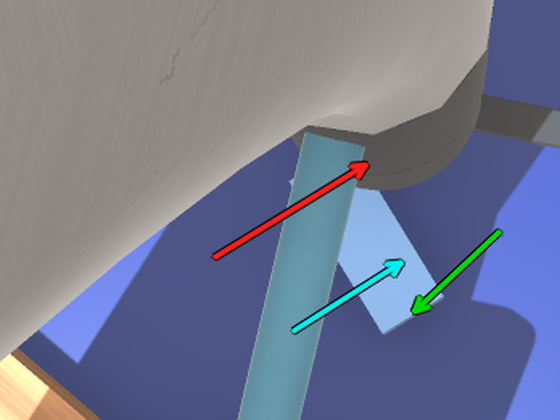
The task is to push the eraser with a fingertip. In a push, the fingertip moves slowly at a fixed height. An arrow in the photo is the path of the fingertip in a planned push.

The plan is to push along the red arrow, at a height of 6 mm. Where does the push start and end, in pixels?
From (215, 257) to (365, 164)

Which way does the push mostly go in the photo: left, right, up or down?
right

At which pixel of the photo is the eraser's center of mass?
(367, 240)

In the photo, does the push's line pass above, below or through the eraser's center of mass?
Above it

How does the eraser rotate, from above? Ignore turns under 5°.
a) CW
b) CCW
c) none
a
